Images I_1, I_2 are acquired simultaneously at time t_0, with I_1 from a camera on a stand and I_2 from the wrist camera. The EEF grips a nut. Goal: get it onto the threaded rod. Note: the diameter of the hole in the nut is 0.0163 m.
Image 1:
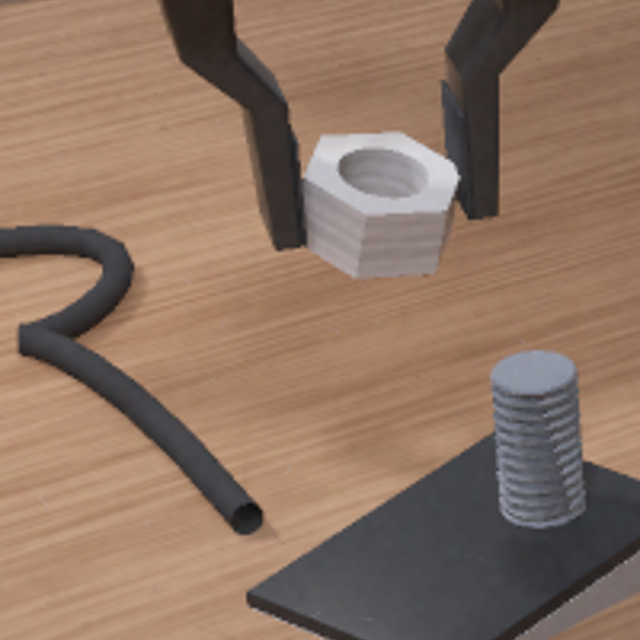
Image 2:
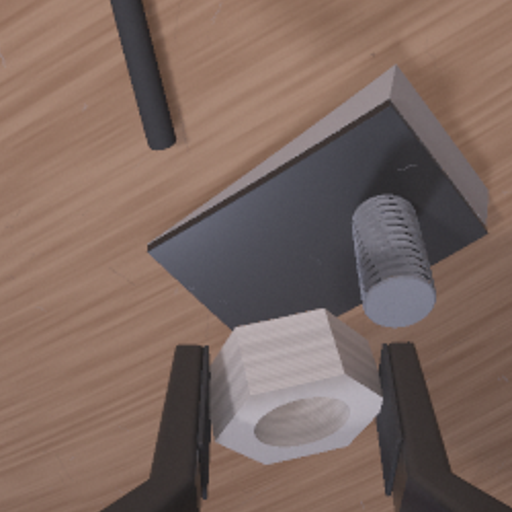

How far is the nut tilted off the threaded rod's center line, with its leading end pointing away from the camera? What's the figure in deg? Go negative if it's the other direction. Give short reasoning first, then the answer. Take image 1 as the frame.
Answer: If it were straight, the nut would be seen about 63° from end-on
It's seen about 58° from end-on
Its tail end leans 63 - 58 = 5° towards the camera, so its leading end points away from the camera
Final answer: 5

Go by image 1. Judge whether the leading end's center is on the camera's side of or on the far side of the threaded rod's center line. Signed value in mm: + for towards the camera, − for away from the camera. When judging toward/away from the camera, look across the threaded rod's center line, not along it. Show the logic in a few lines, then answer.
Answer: Image 1: leading end at (372, 237), threaded rod at (534, 370)
Image 2: leading end at (285, 358), threaded rod at (400, 303)
Let g be the gap along the axis, d the offset away from image 1's camera, and s the offset to the right in image 1
s ≈ -26.8 mm
In image 1 it looks 25.4 mm out along the axis: 0.87 g + 0.48 d + 0.01 s = 25.4
In image 2 it looks 5.7 mm out along the axis: 0.71 g - 0.64 d + 0.3 s = 5.7
Solving: g = 25.6 mm, d = 7.0 mm
Final answer: -7.0

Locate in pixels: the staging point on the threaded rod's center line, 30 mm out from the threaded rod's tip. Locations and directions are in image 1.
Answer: (524, 221)

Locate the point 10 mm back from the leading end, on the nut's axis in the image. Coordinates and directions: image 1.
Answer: (380, 190)

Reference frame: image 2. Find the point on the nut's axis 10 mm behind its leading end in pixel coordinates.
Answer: (297, 405)

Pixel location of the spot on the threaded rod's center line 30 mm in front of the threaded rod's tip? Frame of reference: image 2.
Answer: (421, 414)

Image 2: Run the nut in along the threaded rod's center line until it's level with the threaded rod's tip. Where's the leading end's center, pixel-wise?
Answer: (281, 263)

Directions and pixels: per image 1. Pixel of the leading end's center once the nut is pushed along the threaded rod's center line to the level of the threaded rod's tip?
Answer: (383, 362)

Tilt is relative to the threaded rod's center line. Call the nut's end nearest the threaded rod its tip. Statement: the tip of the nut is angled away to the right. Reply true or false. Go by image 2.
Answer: false

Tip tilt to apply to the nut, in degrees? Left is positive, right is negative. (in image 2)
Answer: -10°
